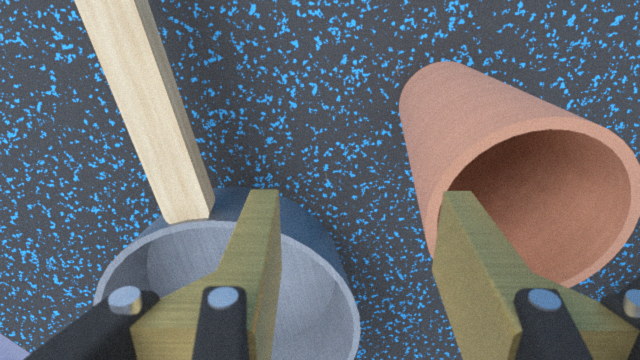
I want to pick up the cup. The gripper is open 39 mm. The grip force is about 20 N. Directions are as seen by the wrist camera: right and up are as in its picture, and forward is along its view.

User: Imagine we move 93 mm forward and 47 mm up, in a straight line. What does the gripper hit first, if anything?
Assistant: The cup

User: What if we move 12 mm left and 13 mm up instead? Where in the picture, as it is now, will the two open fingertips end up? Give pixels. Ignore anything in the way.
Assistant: (233, 179) and (390, 180)

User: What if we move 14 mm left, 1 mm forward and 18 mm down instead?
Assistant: (223, 304) and (378, 305)

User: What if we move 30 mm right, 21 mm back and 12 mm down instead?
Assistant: (420, 301) and (612, 303)
